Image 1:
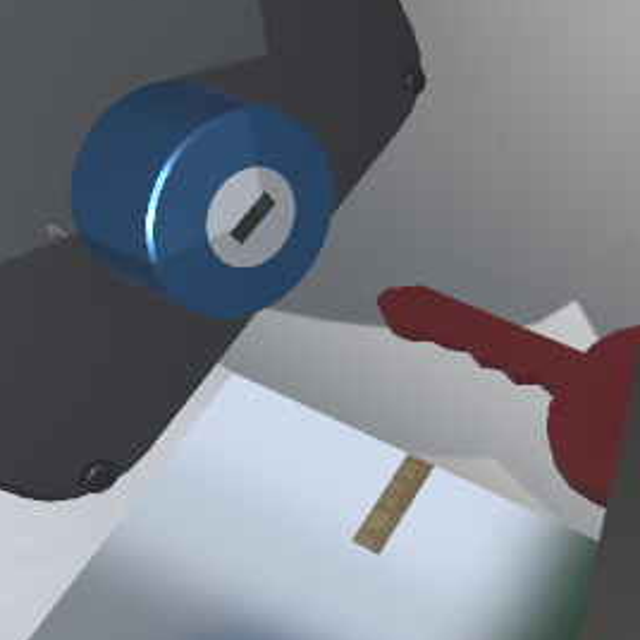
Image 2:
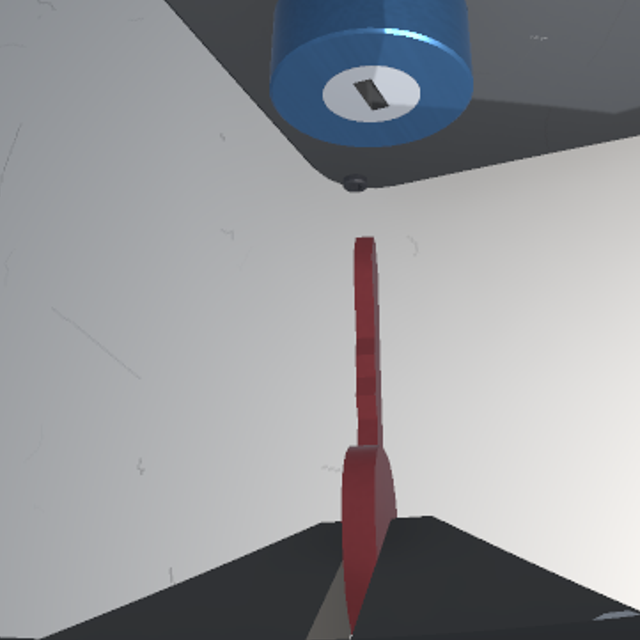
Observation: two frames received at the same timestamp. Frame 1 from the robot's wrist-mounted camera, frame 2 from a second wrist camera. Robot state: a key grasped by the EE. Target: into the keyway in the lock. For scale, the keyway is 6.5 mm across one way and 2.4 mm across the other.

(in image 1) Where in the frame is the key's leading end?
(383, 299)
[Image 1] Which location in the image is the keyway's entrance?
(253, 218)
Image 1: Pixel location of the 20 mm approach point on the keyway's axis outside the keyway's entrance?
(389, 275)
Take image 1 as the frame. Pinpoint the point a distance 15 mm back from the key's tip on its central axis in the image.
(500, 349)
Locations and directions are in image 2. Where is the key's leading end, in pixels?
(365, 240)
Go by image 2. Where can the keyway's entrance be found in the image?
(371, 94)
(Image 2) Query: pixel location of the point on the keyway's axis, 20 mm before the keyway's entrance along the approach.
(374, 241)
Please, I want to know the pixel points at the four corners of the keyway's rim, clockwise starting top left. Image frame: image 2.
(352, 83), (370, 78), (390, 106), (372, 110)
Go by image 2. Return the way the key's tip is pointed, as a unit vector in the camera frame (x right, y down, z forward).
[-0.07, -0.91, 0.42]
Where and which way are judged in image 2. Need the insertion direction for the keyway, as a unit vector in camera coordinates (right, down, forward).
[-0.08, -0.90, 0.42]
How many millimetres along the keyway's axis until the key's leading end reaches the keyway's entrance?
21.3 mm
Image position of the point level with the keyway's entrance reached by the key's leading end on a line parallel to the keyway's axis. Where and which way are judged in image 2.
(363, 81)
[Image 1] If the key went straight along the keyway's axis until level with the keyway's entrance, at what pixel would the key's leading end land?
(236, 237)
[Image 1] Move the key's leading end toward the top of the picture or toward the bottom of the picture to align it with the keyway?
up
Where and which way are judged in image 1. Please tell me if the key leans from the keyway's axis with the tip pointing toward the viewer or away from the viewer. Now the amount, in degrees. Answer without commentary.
0.7 degrees toward
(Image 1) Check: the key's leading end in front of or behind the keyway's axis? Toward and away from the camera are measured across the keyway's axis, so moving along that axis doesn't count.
in front
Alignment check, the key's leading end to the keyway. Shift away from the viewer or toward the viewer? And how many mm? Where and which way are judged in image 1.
1.0 mm away
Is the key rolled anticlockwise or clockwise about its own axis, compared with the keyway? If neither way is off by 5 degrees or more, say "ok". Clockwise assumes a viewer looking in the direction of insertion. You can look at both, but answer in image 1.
clockwise
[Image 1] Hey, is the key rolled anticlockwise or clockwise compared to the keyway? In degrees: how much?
14.9 degrees clockwise
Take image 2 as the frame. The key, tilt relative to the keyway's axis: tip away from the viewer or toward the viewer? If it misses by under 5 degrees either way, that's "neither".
neither
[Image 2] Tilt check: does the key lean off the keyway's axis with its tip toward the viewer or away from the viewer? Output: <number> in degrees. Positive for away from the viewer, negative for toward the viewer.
-0.5
